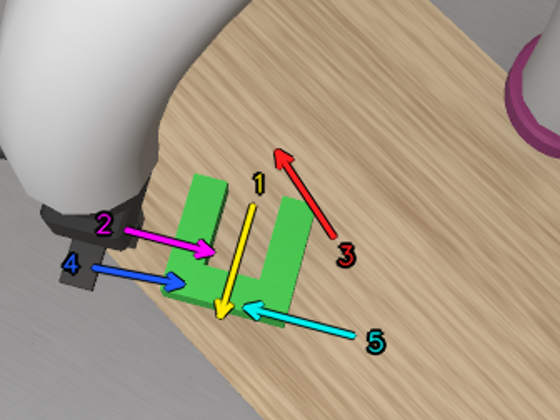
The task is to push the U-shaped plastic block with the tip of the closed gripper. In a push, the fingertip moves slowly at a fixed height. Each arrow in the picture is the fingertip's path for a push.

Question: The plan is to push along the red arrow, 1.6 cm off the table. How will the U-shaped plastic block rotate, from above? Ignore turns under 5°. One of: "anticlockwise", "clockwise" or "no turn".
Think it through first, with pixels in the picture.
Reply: The push goes from (333, 236) to (277, 152).
In the picture, it goes mostly up.
The center of mass is at (237, 258).
The push's line passes right of the center of mass.
Pushing up, right of the center of mass, turns it counterclockwise.
Answer: anticlockwise
